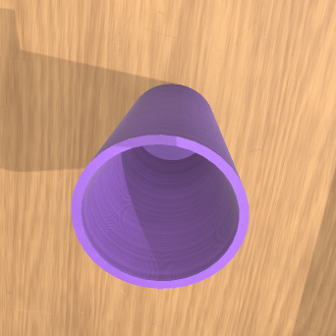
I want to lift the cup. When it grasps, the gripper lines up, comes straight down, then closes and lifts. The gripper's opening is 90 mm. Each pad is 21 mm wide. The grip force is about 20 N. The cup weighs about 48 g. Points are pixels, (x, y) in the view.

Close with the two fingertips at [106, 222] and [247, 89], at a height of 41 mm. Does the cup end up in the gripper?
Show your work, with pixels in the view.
Way in: clear.
The fingers overlap it by 45 mm from their tips.
Width at the pads: 58 mm
Once gripped, the pads press on it about 5° from head-on.
Weight: about 48 g
Center of mass: [167, 160], 2 mm horizontally from the middle of where it's gripped
The pads can hold that.
Answer: Yes
